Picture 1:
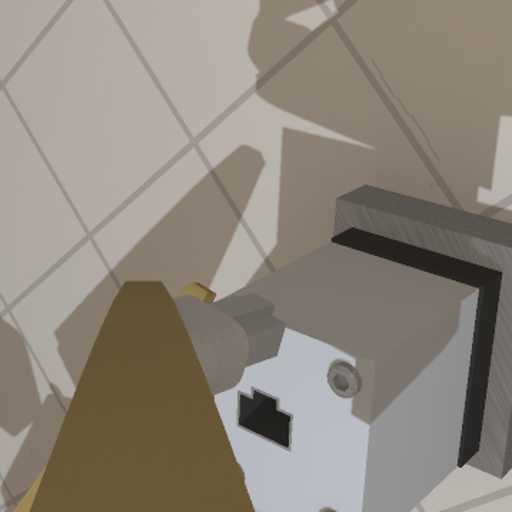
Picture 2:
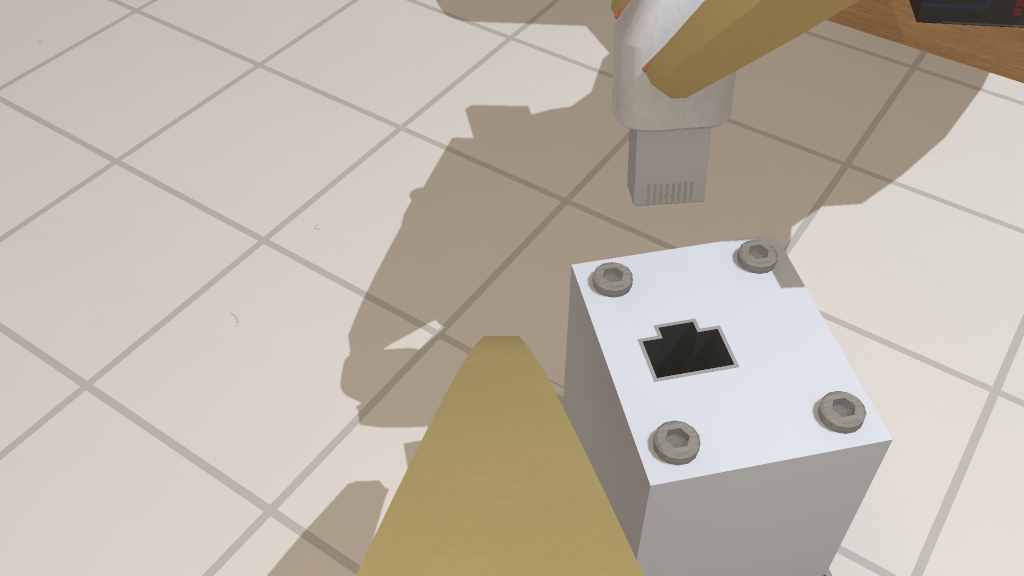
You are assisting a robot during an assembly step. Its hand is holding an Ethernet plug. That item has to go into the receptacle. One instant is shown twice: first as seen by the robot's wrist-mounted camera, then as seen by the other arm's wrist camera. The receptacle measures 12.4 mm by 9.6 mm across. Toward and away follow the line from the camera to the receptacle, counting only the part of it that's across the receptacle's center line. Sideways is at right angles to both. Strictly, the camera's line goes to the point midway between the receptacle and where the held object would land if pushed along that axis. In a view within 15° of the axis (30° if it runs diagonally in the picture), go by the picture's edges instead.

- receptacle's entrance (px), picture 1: (264, 420)
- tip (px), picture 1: (257, 325)
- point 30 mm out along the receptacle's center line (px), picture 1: (164, 488)
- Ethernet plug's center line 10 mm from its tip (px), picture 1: (224, 335)
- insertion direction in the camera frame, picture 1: [0.67, -0.24, 0.70]
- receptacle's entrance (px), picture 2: (687, 353)
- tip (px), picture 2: (665, 194)
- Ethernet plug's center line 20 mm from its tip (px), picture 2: (672, 82)
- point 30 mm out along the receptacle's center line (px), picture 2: (717, 208)
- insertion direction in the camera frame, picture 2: [0.00, 0.68, 0.73]
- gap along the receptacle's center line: 9 mm
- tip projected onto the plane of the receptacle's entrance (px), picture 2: (659, 234)
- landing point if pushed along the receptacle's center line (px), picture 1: (286, 308)
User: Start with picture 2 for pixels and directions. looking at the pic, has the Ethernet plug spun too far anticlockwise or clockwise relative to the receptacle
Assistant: clockwise
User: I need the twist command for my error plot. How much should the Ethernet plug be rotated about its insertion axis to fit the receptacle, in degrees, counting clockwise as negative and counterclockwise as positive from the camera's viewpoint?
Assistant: 8.0°
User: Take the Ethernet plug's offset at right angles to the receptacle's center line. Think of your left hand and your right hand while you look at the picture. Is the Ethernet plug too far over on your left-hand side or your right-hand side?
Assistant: It's too far over on the left-hand side.
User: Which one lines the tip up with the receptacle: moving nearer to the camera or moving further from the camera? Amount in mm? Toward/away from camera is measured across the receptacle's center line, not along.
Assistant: 25 mm nearer
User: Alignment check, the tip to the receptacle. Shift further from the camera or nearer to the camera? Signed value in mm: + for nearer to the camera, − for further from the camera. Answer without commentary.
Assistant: +25
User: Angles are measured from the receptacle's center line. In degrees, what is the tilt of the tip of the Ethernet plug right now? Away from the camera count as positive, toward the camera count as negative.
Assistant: -9.2°
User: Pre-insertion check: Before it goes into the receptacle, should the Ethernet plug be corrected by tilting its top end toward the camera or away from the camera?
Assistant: Its top end should be tilted 9.2° toward the camera.
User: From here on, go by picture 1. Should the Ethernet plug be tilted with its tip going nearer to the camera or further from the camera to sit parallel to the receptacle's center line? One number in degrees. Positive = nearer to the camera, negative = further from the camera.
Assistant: +7.3
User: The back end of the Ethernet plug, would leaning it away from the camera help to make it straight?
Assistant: Yes
